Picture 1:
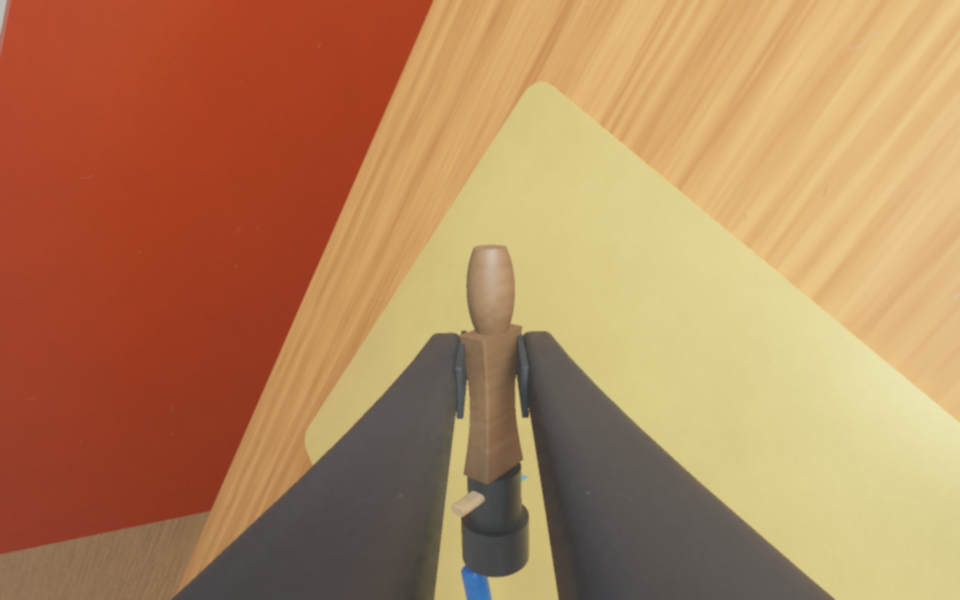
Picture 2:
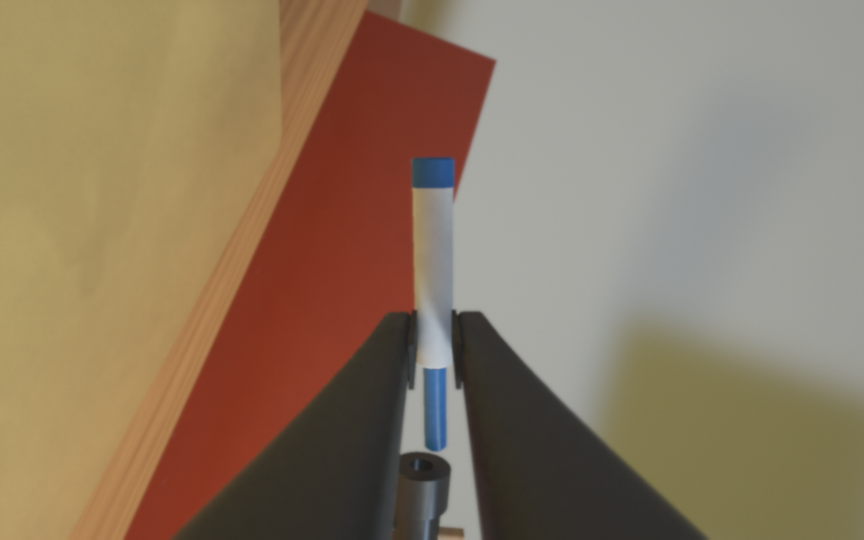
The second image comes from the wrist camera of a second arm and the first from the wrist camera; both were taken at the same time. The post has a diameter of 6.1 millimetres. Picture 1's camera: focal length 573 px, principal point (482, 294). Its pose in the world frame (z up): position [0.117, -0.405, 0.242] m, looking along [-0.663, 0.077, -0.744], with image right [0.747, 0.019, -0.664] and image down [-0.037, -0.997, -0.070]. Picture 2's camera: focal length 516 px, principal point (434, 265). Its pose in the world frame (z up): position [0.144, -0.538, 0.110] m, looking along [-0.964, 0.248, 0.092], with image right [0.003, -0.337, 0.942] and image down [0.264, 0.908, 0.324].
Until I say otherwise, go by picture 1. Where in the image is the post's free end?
(473, 566)
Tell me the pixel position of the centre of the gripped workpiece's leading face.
(495, 554)
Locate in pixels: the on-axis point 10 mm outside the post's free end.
(465, 529)
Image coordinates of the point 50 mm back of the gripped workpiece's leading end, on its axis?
(491, 351)
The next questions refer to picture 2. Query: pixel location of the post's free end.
(435, 447)
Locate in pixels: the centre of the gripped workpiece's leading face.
(421, 464)
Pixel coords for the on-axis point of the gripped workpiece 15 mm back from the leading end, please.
(416, 519)
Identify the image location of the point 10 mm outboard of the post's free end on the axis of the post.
(435, 480)
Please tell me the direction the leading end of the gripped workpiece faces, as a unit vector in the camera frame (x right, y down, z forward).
[0.09, -0.99, -0.10]
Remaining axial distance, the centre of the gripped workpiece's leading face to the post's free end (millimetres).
2.3 mm
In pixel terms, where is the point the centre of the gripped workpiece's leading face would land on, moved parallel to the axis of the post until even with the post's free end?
(421, 456)
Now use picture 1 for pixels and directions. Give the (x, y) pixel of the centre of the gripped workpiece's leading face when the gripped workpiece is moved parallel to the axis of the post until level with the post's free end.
(497, 563)
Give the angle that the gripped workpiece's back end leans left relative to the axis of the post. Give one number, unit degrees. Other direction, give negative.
-8
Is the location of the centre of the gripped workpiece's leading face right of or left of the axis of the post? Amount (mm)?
right, 5.8 mm
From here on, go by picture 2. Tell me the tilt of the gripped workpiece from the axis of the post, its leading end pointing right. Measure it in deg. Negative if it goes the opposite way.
+6
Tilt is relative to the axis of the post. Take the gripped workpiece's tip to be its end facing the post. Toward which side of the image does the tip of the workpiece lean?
Right
